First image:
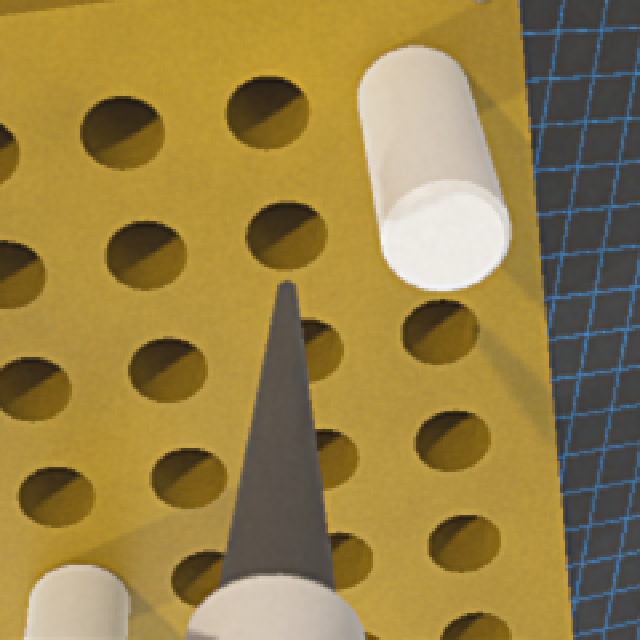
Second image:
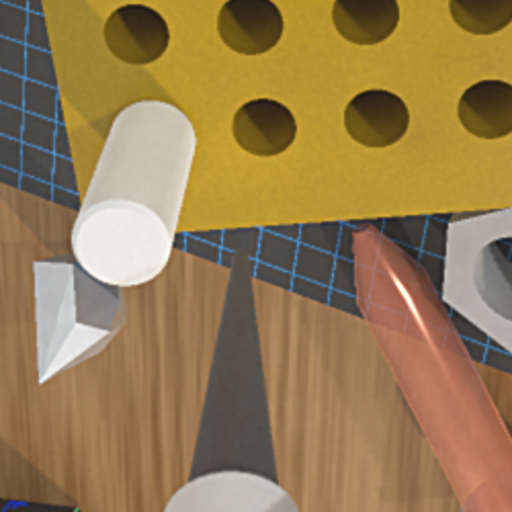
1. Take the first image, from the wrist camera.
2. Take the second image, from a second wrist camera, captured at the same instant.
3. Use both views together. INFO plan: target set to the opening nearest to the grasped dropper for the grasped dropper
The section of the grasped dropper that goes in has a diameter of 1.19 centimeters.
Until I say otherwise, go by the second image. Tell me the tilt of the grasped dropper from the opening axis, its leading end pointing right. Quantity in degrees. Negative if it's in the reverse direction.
-4
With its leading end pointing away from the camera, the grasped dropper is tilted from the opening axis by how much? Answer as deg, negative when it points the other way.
-1
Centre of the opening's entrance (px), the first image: (267, 113)
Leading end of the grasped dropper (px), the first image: (287, 288)
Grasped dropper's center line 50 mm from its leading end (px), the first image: (276, 609)
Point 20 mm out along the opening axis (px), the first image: (272, 187)
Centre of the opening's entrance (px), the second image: (264, 127)
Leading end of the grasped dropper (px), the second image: (240, 254)
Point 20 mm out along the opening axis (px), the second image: (256, 181)
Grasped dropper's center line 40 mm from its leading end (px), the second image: (234, 438)
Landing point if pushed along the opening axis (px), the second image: (258, 127)
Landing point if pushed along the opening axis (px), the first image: (274, 113)
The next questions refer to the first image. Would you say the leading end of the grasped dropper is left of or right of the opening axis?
Right
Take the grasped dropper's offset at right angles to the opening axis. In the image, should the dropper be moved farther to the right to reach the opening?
No
